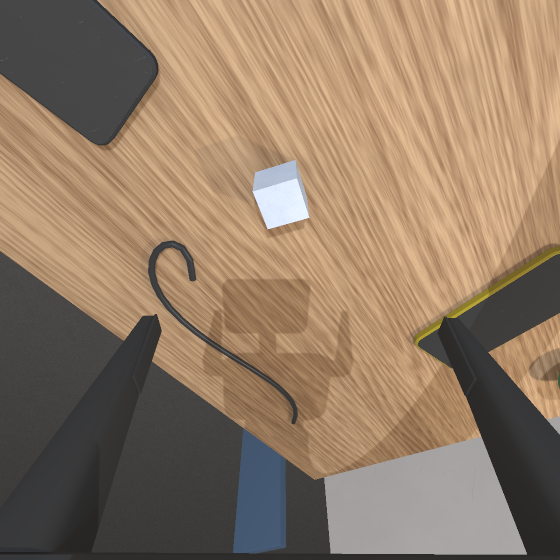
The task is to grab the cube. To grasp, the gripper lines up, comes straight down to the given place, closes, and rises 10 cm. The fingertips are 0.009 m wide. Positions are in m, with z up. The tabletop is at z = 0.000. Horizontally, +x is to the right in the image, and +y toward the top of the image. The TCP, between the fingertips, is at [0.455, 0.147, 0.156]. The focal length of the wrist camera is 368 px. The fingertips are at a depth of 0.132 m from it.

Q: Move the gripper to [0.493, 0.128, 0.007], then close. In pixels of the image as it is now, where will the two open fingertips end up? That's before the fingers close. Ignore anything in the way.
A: [272, 187] and [416, 189]

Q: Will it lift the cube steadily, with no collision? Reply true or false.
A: false

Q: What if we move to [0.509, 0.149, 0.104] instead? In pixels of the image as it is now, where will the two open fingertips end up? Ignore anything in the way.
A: [303, 238] and [520, 240]

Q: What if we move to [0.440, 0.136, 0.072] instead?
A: [175, 226] and [356, 228]
